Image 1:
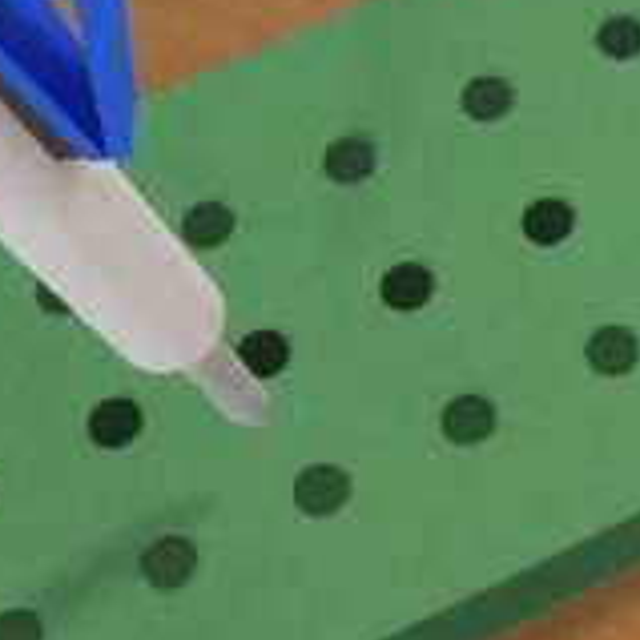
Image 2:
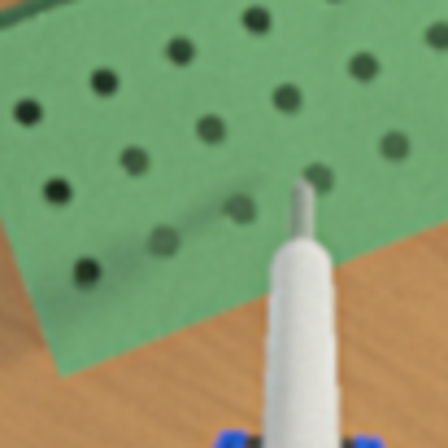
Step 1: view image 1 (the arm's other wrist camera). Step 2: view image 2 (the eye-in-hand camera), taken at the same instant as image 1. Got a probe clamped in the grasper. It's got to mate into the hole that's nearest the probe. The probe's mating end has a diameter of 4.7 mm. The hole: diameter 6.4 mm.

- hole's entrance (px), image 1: (318, 487)
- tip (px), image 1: (265, 422)
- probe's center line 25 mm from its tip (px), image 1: (199, 352)
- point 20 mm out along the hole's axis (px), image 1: (272, 440)
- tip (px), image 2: (302, 177)
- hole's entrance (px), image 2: (317, 178)
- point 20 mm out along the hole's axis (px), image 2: (318, 225)
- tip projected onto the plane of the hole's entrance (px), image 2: (302, 155)
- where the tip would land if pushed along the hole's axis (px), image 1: (289, 447)
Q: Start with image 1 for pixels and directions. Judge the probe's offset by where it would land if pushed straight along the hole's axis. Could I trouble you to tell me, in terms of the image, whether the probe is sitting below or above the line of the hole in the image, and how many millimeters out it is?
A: Above, 4.7 mm
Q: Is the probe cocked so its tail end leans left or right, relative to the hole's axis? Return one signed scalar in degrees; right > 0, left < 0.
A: 0
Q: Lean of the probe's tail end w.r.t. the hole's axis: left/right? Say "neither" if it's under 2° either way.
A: neither
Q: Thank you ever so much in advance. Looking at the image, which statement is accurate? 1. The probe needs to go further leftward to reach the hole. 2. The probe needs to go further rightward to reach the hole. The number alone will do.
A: 2
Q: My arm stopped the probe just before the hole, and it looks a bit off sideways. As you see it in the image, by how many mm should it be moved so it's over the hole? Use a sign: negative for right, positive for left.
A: -3.8 mm
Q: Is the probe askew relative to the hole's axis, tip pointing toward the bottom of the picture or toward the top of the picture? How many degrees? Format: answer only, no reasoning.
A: 0°
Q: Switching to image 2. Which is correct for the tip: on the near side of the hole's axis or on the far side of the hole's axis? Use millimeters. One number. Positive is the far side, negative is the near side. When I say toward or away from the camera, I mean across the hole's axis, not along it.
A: -5.0
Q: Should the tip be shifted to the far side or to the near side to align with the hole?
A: far side
